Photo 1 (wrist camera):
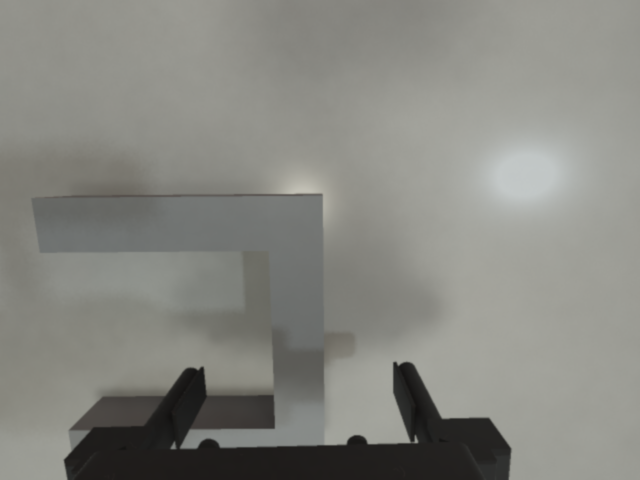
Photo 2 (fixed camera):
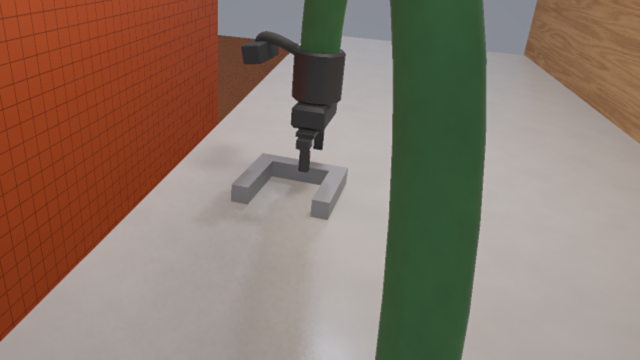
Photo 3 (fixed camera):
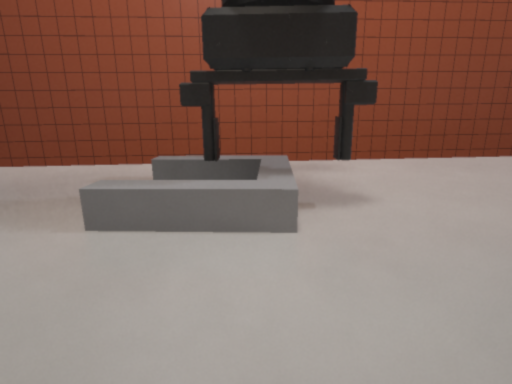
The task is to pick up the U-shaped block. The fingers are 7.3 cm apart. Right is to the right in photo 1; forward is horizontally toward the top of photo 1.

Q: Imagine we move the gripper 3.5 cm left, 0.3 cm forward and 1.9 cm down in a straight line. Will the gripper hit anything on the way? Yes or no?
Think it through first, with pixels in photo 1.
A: Path of the gripper's tip: [299, 379] to [222, 347]
Height above the table: 3.0 cm to 1.1 cm
After 3.1 cm, a finger hits the U-shaped block at [323, 338].
Answer: Yes
